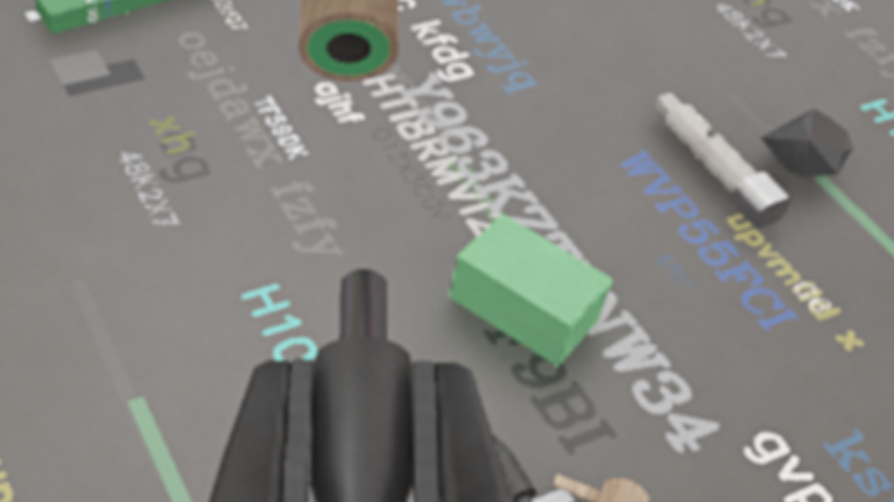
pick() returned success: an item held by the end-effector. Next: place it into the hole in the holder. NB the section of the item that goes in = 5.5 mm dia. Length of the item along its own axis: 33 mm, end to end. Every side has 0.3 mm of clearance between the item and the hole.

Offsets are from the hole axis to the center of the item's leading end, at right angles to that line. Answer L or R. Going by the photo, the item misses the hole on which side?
R
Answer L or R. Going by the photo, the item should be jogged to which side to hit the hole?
L
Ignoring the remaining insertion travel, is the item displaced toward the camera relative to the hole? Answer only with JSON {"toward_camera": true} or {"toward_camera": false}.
{"toward_camera": false}
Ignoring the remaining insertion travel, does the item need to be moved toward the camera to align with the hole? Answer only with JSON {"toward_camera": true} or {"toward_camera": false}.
{"toward_camera": true}
